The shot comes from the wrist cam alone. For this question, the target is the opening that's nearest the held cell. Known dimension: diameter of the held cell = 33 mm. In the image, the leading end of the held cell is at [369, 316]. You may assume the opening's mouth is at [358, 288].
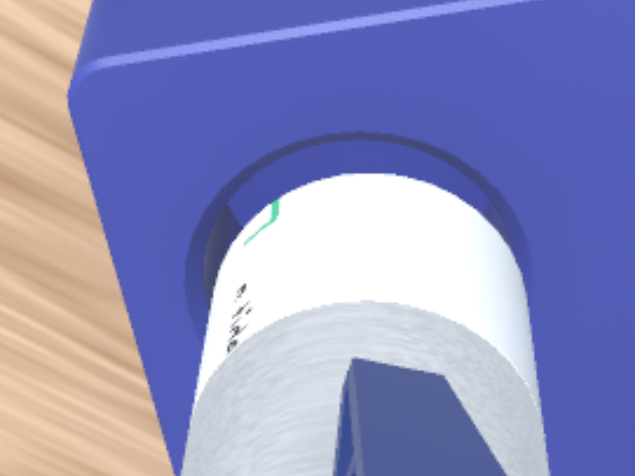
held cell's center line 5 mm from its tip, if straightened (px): [369, 343]

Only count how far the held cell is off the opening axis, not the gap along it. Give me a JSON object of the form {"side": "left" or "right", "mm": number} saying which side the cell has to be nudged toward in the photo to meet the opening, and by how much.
{"side": "left", "mm": 1.1}

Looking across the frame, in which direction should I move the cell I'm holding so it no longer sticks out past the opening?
To the left.
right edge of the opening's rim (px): [515, 287]

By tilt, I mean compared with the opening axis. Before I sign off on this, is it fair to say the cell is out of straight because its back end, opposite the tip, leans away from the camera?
No

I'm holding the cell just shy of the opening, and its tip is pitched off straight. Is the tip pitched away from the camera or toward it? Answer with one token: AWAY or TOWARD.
AWAY
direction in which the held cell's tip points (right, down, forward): [0.03, -0.55, 0.84]
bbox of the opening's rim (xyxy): [203, 149, 515, 413]
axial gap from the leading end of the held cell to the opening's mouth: 13.2 mm
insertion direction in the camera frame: [0.01, -0.62, 0.79]

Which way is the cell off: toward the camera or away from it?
Toward the camera, 5.0 mm.
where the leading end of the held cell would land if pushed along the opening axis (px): [368, 250]
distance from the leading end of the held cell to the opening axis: 5.1 mm
